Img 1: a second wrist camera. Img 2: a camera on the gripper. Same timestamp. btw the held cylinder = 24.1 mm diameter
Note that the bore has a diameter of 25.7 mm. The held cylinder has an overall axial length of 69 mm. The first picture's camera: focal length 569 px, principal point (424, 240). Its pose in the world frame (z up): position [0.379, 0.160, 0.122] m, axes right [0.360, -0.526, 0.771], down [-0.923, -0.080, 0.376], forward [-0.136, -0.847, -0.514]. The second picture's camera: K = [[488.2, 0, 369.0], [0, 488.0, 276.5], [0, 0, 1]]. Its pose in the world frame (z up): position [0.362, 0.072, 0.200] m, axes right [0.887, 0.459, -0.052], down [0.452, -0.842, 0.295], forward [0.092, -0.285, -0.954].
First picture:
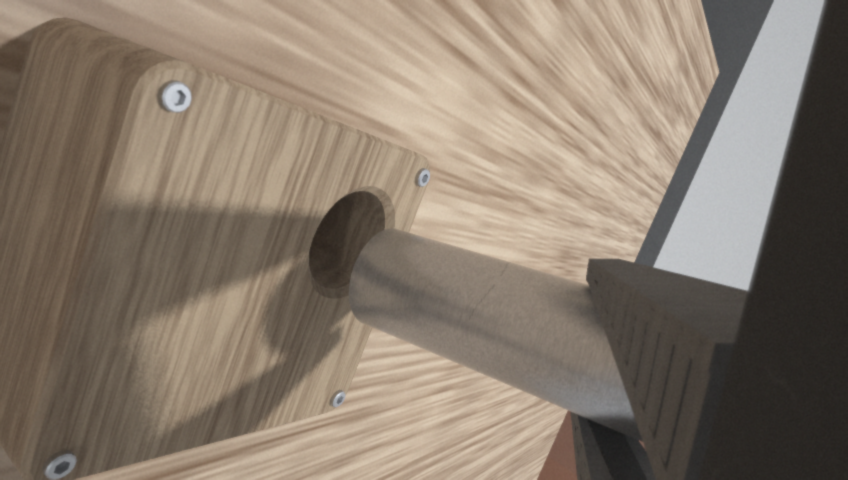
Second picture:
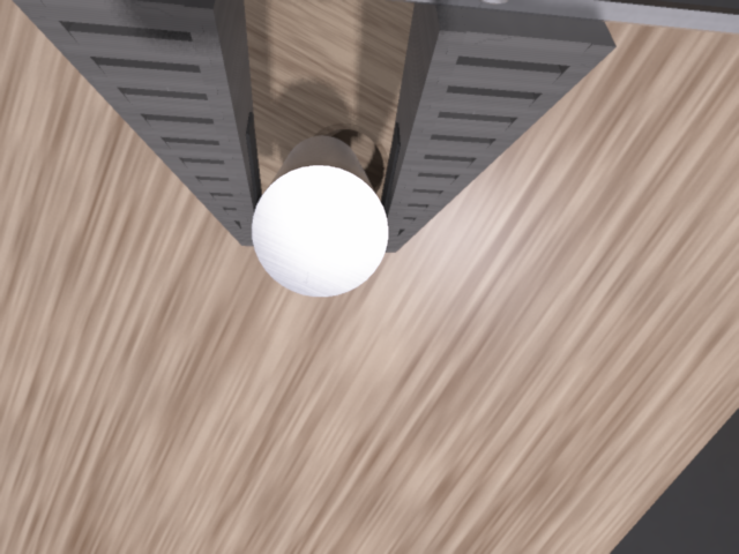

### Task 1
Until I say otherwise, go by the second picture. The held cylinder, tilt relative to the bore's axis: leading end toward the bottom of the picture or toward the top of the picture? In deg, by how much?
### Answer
3° up
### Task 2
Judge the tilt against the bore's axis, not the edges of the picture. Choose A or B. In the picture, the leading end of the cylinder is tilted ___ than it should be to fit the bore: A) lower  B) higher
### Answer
B
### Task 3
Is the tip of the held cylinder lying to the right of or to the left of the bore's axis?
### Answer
left
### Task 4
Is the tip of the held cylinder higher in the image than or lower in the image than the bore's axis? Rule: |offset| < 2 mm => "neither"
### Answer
neither
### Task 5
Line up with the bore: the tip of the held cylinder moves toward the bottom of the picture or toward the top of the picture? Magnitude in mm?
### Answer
1 mm up
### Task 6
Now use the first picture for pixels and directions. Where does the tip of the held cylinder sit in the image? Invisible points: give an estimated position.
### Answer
(383, 277)
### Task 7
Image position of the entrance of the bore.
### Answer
(354, 243)
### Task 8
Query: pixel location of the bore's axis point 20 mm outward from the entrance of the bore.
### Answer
(417, 277)
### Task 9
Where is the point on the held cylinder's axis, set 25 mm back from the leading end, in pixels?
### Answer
(471, 308)
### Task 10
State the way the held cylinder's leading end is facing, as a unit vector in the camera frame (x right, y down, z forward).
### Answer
[-0.81, -0.24, 0.54]
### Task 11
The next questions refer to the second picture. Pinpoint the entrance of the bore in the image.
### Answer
(344, 170)
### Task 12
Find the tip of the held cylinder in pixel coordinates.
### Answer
(322, 176)
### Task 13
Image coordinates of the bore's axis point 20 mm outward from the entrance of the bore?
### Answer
(337, 176)
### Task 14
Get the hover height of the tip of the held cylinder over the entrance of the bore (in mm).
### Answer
9
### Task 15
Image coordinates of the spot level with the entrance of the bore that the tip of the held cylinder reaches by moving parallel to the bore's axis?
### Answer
(326, 173)
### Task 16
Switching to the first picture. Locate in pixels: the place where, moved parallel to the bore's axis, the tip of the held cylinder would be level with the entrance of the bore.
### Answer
(357, 262)
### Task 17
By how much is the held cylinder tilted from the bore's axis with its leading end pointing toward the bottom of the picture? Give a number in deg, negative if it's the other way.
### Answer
8
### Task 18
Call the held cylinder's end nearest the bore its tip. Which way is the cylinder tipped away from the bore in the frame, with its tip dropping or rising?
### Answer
dropping
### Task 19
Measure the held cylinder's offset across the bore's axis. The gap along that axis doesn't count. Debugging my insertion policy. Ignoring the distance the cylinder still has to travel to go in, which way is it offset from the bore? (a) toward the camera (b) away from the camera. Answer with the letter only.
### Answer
b
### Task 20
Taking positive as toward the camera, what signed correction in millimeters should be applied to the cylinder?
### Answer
+5 mm
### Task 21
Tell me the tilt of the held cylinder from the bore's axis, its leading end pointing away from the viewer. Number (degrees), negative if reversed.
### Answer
3
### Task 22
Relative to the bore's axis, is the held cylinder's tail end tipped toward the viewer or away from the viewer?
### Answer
toward
